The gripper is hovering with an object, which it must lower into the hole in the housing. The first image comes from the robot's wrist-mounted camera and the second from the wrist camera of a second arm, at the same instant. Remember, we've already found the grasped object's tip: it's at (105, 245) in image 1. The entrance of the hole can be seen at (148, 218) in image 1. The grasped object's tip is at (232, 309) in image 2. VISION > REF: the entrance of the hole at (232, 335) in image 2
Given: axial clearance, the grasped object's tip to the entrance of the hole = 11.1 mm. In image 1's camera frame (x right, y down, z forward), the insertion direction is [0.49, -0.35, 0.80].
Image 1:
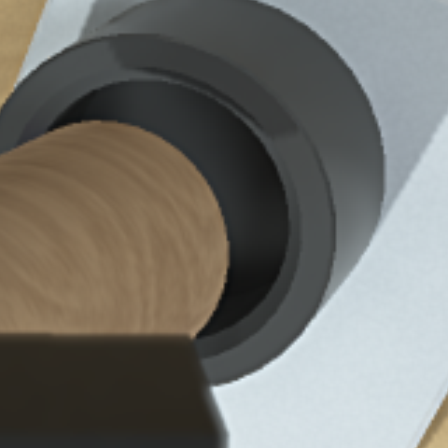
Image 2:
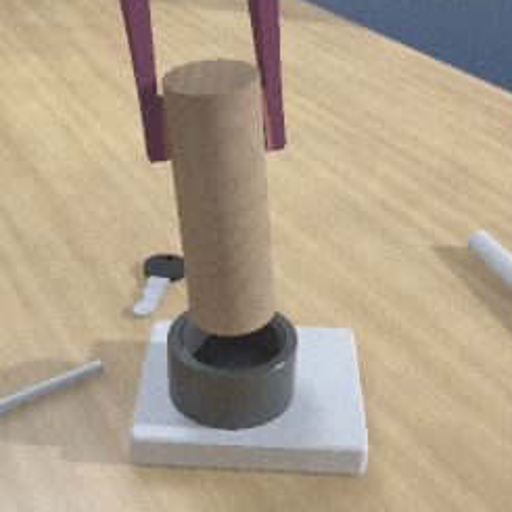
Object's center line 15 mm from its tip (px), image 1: (53, 278)
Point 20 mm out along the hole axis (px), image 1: (81, 277)
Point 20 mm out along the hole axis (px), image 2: (234, 284)
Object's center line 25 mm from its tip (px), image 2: (226, 243)
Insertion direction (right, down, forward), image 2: [-0.02, 0.89, 0.45]
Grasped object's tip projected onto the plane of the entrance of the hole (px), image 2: (232, 337)
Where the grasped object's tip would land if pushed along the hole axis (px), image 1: (141, 213)

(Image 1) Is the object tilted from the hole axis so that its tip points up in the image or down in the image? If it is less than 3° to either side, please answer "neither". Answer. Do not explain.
Down

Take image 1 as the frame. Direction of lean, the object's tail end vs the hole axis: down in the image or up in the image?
Up

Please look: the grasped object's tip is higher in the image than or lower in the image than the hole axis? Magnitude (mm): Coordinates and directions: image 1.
Higher, 0.4 mm

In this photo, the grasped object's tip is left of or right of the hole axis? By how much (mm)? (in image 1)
Left, 0.8 mm

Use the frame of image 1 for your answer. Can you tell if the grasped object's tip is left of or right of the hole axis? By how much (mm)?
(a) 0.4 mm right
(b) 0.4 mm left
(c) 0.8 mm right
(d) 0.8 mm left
d

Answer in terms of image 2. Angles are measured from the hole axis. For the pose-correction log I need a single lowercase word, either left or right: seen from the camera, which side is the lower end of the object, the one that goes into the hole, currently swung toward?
right

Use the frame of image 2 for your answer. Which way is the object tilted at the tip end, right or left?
Right
